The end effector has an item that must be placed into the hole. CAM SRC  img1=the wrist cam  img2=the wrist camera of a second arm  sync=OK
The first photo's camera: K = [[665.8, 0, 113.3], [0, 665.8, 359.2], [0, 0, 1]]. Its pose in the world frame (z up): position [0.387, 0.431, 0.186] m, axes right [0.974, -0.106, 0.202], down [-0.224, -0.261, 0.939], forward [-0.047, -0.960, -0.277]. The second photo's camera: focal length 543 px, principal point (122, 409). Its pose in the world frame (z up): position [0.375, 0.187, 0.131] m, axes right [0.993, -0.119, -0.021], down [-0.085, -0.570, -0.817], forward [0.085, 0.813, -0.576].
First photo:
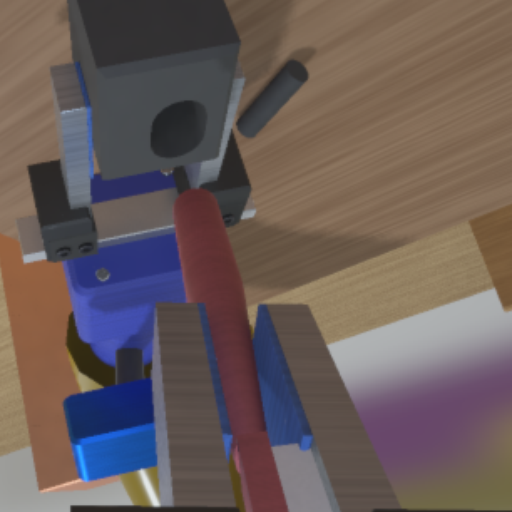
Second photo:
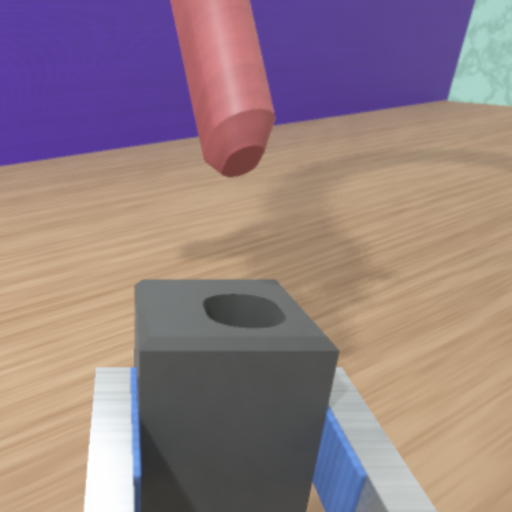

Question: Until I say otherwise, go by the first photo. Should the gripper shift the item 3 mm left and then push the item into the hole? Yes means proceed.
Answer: No. That move goes the wrong way. Tilt the item's back end 34° farther from the camera, pivoting on its leading end. Roll it 6° clockwise, as seen from its back end. Move the item 3 mm right. Then slide it straight in.

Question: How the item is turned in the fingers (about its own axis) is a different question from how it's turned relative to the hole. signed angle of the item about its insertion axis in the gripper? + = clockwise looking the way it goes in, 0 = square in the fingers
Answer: -11°

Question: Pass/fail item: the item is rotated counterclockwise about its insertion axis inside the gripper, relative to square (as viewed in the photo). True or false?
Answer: True
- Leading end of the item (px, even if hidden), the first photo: (195, 214)
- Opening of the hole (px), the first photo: (178, 130)
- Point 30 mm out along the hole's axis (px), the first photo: (210, 226)
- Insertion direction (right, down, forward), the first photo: [-0.22, -0.90, 0.38]
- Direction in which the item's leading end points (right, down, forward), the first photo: [0.01, -0.57, 0.82]
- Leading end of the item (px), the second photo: (242, 162)
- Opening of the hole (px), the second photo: (242, 309)
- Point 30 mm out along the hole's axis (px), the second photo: (262, 134)
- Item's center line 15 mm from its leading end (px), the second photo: (224, 79)
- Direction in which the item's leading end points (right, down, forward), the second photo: [0.19, 0.98, -0.07]
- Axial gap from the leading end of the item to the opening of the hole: 26 mm
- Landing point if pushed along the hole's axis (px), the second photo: (228, 309)
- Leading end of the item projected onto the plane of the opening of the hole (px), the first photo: (168, 132)

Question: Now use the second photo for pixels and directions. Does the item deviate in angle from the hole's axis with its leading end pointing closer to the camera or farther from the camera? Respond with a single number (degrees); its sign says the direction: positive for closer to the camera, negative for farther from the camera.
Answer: 30

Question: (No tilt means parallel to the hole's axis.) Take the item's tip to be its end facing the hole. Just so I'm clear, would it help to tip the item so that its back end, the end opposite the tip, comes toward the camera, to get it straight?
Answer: Yes

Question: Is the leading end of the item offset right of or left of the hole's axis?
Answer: Left

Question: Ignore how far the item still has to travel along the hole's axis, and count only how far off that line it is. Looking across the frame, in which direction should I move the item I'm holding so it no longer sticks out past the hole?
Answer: To the right.
